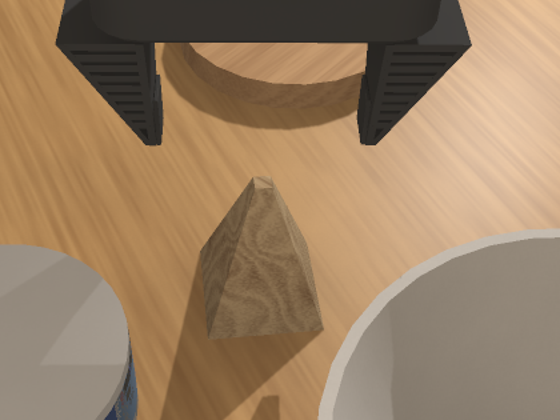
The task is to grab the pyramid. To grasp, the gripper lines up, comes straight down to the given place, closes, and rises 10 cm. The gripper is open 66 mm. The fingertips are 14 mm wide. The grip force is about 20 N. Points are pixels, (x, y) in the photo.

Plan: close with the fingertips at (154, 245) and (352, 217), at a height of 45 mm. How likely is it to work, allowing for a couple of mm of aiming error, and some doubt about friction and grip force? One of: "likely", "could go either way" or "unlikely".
could go either way
